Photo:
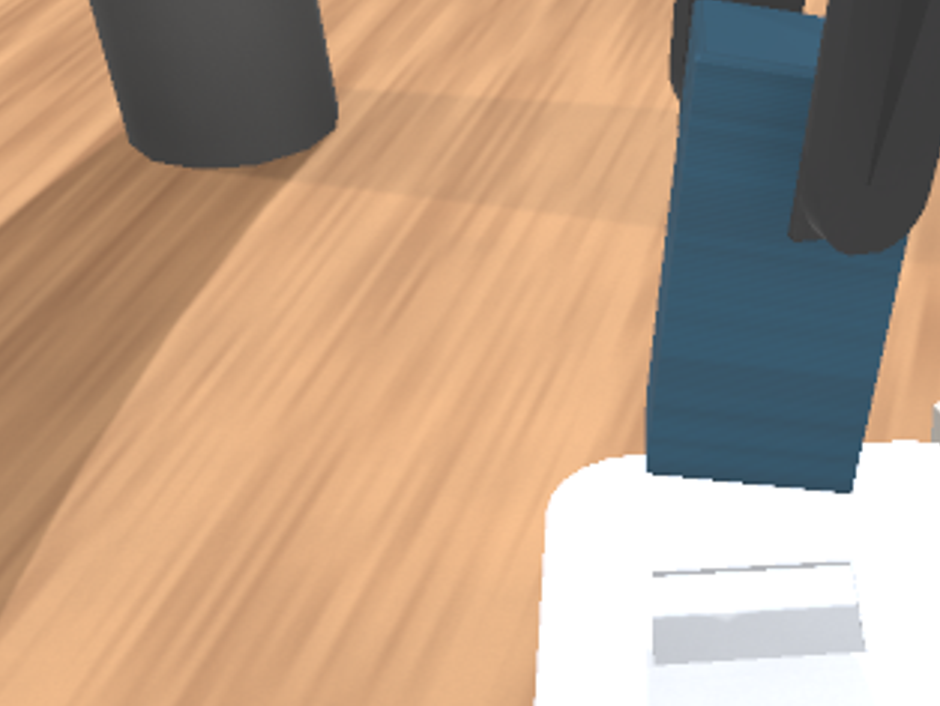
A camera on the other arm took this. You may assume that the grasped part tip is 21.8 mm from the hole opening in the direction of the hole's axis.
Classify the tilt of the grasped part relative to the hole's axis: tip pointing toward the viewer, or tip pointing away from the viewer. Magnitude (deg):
Toward, 1°

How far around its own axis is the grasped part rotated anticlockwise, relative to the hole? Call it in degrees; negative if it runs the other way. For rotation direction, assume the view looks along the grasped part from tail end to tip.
-1

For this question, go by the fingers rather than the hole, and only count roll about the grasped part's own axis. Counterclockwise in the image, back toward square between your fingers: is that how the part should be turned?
Yes

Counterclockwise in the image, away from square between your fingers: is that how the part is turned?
No

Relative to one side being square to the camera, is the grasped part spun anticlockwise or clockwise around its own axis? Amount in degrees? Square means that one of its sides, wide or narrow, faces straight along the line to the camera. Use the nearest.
Anticlockwise, 8°

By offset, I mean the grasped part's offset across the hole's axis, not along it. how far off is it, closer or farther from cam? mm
farther, 4 mm

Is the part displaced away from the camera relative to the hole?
Yes

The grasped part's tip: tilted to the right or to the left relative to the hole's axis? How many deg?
Left, 10°

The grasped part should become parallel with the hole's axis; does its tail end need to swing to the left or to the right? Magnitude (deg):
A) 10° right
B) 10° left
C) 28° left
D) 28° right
B
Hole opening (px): (756,605)
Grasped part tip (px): (746,449)
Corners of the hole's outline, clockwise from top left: (651,566), (851,554), (866,646), (652,660)
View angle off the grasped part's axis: 57°
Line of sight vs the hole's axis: 50°
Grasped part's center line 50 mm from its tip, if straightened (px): (728,52)
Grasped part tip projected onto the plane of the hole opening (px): (752,585)
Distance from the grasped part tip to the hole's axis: 4 mm
